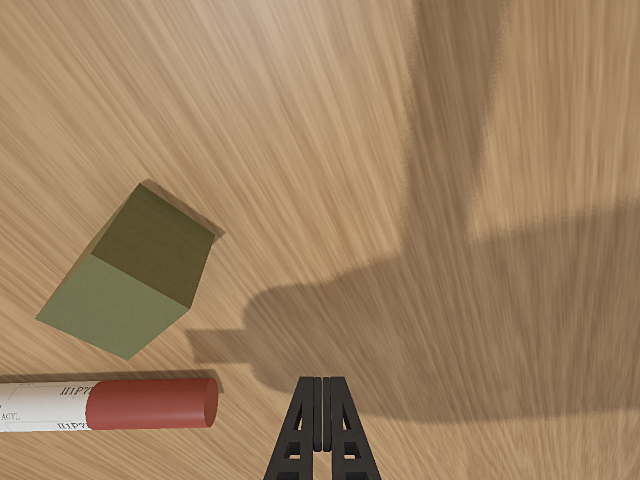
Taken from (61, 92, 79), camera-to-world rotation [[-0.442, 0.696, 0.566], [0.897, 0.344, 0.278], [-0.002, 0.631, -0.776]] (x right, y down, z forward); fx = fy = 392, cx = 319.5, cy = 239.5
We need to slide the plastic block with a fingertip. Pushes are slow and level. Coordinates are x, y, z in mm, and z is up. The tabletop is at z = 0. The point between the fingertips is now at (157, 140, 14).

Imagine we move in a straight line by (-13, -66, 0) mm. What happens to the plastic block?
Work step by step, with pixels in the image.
The push goes from (322, 381) to (98, 286).
In the image, it goes mostly left.
The center of mass is at (133, 272). Projected to the push's height, it's at (131, 277).
The push's line passes below the center of mass.
Pushing left, below the center of mass, turns it clockwise.
Answer: It slides, and turns clockwise by about 45° (seen from above).
